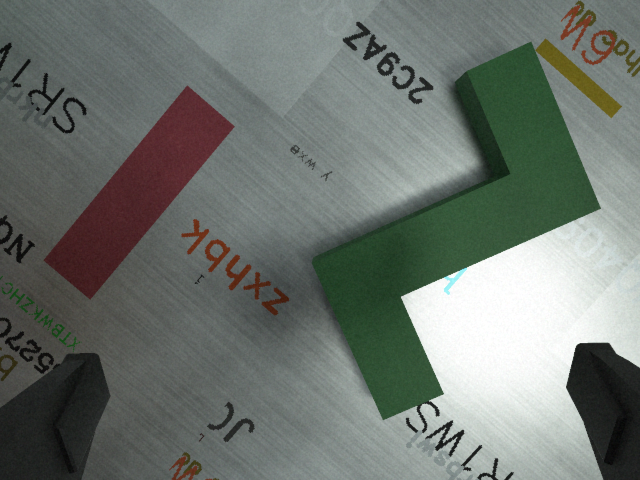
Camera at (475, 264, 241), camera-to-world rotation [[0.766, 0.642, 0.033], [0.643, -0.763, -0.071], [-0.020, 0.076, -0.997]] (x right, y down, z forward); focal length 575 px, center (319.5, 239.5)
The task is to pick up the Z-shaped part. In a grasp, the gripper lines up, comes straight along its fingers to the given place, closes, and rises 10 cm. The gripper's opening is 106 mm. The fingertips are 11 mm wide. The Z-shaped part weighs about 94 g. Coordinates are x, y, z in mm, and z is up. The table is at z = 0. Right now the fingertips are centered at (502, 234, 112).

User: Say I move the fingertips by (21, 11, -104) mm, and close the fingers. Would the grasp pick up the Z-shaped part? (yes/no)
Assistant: yes

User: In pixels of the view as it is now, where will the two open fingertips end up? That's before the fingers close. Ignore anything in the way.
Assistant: (260, 309) and (520, 303)

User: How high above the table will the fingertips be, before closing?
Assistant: 9 mm

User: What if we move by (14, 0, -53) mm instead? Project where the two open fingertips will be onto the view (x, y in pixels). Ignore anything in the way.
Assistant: (202, 350) and (532, 343)

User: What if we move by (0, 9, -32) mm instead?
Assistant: (169, 316) and (544, 308)

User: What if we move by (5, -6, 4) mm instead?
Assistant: (98, 415) and (574, 407)
